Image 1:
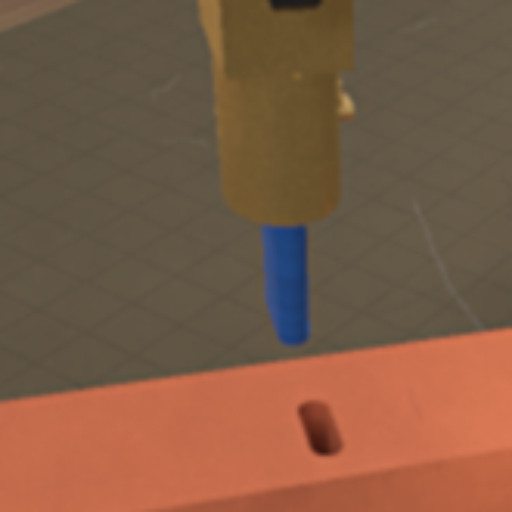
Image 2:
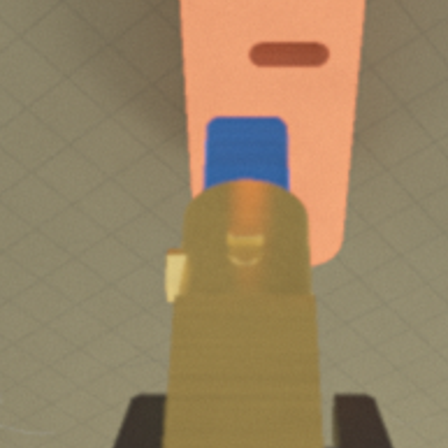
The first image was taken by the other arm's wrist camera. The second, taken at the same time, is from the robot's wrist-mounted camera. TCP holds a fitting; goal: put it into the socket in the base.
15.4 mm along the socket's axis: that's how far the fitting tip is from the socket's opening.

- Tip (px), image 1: (287, 321)
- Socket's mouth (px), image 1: (320, 427)
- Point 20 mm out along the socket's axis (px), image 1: (317, 320)
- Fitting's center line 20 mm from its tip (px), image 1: (282, 204)
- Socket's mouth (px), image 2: (289, 54)
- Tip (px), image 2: (246, 126)
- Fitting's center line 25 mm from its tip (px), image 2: (246, 235)
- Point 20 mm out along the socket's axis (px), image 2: (292, 130)
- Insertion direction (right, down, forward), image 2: [0.00, -0.77, 0.63]
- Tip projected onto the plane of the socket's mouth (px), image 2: (247, 69)
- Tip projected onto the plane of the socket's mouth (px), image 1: (291, 402)
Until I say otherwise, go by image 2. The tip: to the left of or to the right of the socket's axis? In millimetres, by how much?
7.1 mm left
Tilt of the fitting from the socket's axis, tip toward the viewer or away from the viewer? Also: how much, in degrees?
0.0°
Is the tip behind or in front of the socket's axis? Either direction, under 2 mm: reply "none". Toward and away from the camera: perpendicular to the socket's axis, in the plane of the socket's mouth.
Behind
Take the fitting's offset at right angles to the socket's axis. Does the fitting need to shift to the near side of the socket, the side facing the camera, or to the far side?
near
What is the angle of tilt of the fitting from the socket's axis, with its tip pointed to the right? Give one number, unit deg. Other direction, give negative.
0.1
